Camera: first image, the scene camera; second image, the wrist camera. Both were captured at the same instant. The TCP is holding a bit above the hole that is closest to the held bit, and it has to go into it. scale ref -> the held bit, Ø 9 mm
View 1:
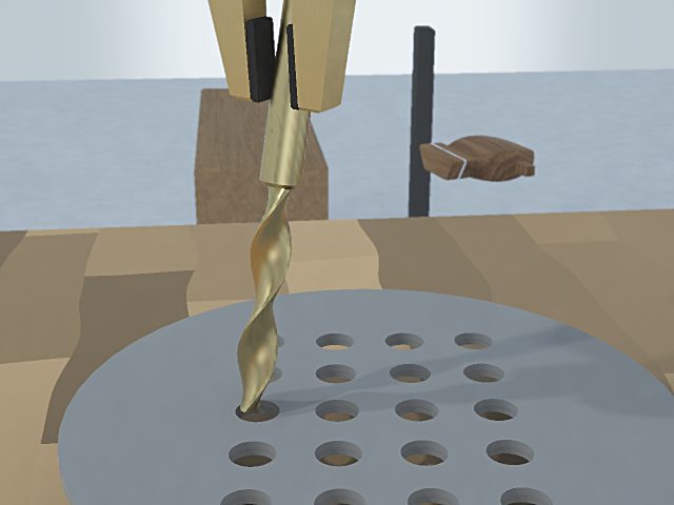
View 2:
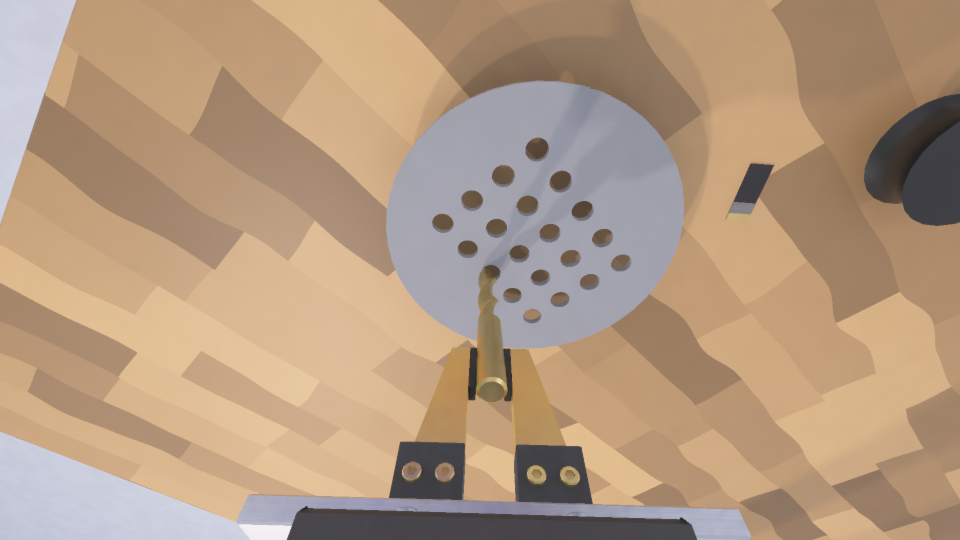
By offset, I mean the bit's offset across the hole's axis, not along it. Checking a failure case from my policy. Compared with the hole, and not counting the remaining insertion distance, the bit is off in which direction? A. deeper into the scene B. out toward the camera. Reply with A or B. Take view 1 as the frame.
A
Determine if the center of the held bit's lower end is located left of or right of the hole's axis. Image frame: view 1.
left
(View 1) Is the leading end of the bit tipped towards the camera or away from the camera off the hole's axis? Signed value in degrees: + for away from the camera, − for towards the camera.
-8
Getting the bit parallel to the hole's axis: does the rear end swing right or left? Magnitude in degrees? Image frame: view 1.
9 degrees left
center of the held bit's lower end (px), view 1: [250, 405]
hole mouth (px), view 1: [257, 410]
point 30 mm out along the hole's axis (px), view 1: [253, 287]
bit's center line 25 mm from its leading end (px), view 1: [264, 298]
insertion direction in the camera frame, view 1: [0.00, 0.94, 0.35]
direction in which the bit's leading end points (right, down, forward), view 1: [-0.14, 0.97, 0.20]
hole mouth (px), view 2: [490, 273]
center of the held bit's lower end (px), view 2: [487, 275]
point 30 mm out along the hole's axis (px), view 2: [491, 310]
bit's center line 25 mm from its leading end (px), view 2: [488, 295]
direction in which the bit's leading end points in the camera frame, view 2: [0.01, -0.35, 0.94]
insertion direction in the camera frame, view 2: [0.02, -0.54, 0.84]
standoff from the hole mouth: 1 mm
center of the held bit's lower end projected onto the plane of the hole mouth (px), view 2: [487, 274]
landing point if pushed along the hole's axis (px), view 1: [250, 409]
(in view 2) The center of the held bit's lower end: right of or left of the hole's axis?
left
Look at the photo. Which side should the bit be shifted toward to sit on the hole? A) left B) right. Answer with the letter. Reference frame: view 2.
B
